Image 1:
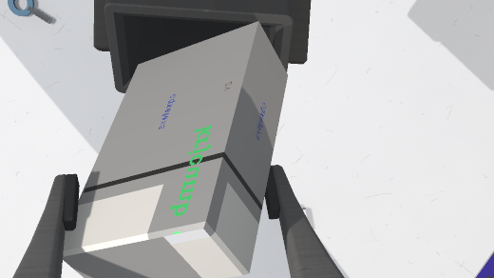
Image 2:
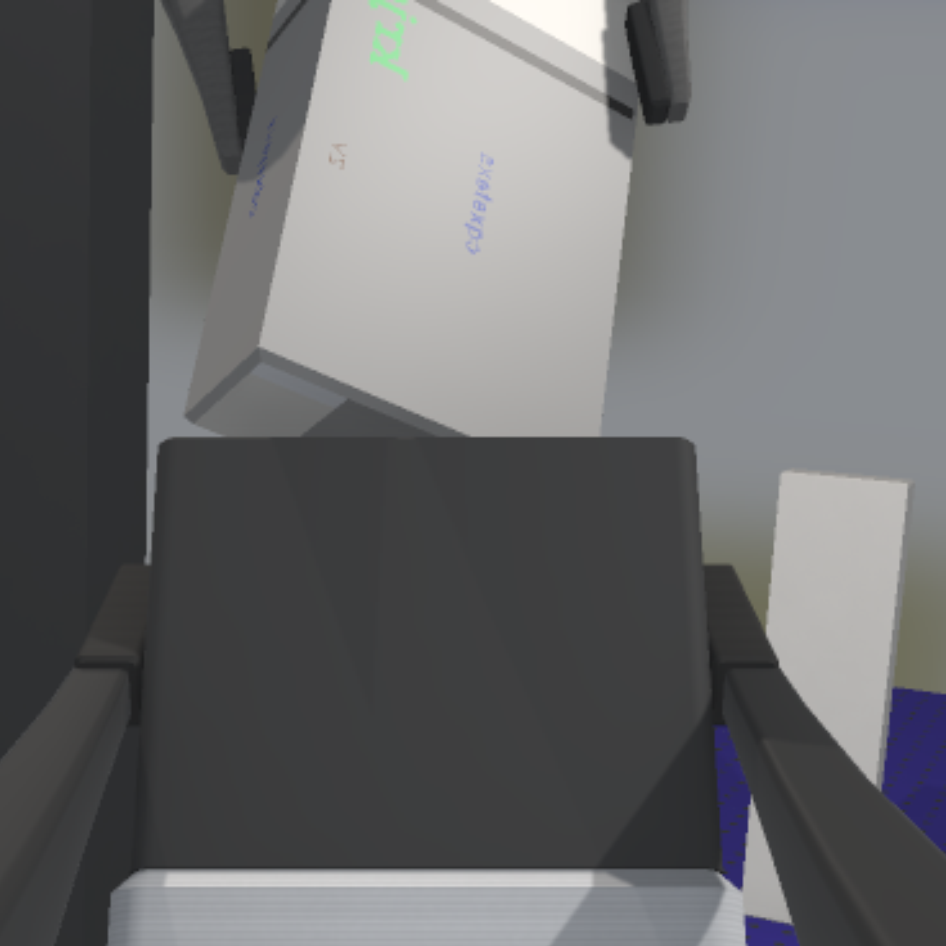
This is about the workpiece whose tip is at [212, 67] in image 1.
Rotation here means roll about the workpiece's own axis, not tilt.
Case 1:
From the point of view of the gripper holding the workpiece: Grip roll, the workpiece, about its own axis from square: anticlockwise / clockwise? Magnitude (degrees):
Anticlockwise, 31.2°

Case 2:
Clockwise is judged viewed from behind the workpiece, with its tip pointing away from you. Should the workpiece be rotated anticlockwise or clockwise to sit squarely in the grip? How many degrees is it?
Clockwise, 31.2°

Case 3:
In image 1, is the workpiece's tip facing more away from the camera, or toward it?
Away
